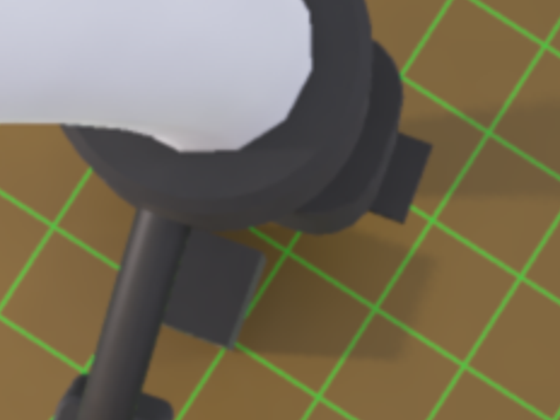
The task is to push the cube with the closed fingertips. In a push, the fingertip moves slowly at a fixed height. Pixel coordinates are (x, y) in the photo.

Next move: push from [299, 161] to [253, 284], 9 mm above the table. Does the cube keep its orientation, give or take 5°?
No.
